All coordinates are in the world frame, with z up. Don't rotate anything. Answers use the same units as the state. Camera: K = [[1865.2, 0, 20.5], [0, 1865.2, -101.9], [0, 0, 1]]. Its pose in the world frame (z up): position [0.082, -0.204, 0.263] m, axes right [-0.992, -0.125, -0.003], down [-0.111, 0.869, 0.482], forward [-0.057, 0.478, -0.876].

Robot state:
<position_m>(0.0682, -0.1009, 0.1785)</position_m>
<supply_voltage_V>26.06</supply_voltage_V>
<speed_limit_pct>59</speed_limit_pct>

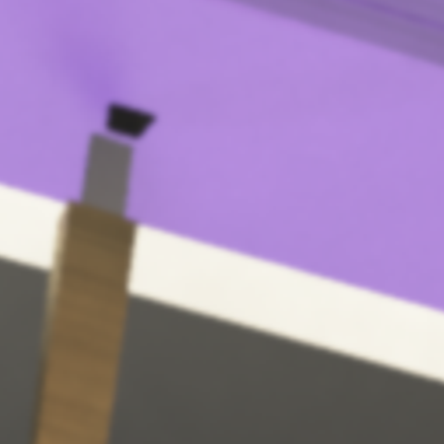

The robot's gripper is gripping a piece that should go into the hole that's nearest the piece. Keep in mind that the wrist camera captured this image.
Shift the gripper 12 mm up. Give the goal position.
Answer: (0.0682, -0.1009, 0.1905)
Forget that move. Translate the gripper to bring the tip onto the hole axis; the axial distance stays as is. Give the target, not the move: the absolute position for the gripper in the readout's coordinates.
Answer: (0.0664, -0.1015, 0.1785)
